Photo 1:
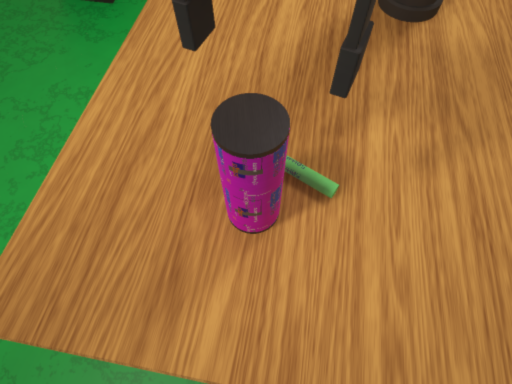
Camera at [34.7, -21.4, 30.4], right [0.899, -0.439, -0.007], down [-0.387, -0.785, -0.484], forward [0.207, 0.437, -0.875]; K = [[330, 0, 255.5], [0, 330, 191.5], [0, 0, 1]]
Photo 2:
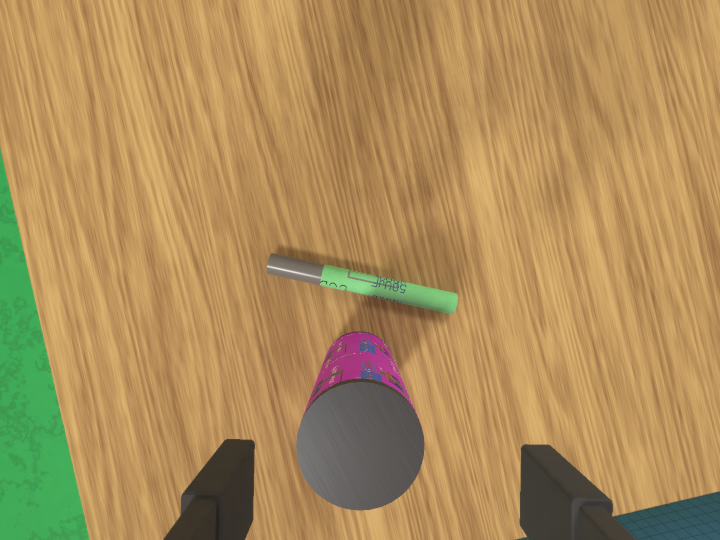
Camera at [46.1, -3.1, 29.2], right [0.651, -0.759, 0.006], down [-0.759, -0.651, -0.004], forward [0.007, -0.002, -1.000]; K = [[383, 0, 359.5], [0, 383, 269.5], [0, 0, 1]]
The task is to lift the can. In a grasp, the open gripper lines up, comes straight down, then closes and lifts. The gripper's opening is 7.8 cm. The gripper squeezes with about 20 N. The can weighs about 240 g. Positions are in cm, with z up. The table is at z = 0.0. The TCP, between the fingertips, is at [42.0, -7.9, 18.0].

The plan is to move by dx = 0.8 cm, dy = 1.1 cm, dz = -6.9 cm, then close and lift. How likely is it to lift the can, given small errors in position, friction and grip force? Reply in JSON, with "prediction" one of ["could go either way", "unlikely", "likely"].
{"prediction": "could go either way"}
